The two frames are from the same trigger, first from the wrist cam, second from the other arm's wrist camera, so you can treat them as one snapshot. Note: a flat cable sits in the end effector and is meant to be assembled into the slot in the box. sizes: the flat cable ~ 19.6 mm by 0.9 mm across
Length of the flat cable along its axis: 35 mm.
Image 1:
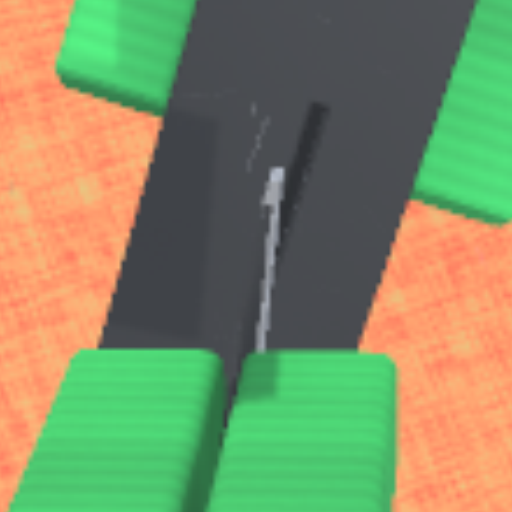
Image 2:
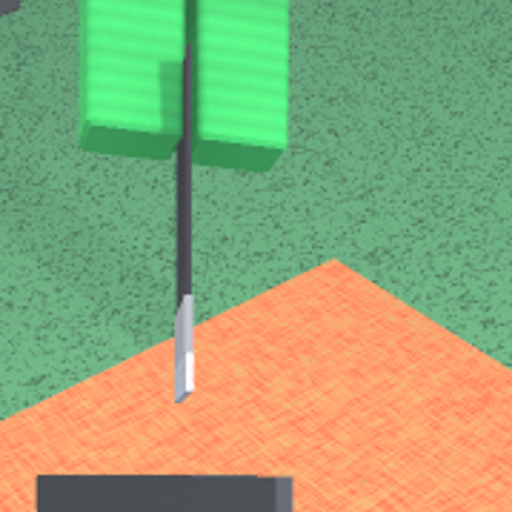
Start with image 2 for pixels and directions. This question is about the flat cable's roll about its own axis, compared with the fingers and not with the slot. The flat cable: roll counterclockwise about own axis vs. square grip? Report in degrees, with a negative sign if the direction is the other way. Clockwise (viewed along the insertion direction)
-7

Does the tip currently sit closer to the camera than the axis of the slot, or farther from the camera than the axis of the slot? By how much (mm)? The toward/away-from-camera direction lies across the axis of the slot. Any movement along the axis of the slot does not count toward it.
Farther, 3 mm

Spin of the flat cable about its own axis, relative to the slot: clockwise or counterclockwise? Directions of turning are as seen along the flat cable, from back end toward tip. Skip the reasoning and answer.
Counterclockwise

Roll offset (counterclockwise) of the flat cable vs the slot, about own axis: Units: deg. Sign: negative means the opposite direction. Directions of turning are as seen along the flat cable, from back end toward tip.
11
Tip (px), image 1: [266, 282]
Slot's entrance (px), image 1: [284, 215]
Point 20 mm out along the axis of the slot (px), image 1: [267, 293]
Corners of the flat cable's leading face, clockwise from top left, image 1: [272, 166], [283, 168], [259, 392], [249, 391]
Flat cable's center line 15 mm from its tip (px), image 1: [250, 349]
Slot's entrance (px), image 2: [180, 475]
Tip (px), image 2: [183, 397]
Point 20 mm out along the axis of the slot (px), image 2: [178, 293]
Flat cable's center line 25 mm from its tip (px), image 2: [183, 171]
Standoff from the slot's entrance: 9 mm
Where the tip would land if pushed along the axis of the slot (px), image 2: [183, 475]
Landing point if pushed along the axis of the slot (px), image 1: [273, 249]

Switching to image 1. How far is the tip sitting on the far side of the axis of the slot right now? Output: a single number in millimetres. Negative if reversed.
3

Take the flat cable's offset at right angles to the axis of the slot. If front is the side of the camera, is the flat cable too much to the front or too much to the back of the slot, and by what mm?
Too much to the back, 3 mm.
